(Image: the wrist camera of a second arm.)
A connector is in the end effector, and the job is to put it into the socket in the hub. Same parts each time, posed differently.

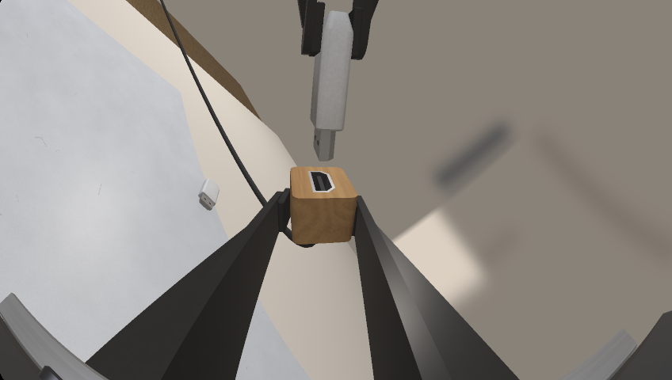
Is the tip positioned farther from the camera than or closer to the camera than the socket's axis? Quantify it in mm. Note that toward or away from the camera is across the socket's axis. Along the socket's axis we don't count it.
0.0 mm
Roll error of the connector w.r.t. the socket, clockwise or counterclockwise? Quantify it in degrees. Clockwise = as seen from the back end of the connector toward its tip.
0°
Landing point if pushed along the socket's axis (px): x=321, y=180

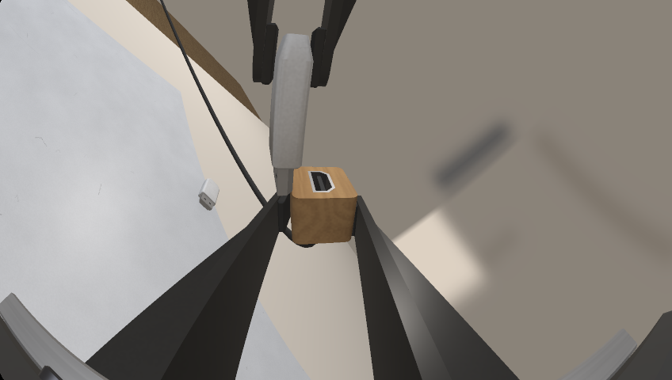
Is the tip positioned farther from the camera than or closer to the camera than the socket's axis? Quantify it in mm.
4.7 mm closer
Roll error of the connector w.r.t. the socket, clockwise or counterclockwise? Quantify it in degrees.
7° counterclockwise
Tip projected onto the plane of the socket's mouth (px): x=282, y=185

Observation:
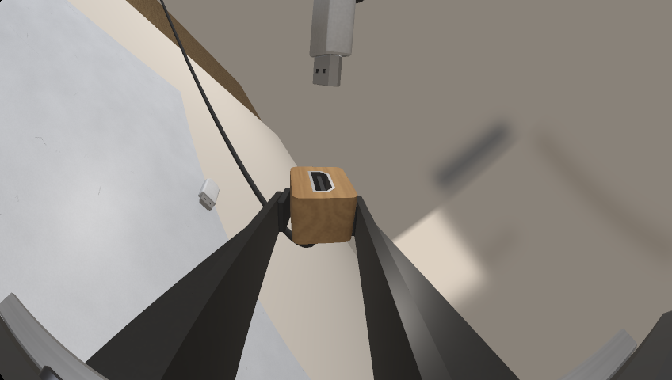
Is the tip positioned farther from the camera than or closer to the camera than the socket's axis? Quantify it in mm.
4.2 mm farther
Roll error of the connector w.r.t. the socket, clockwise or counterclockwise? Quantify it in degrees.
11° counterclockwise
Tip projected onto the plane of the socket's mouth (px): x=319, y=175
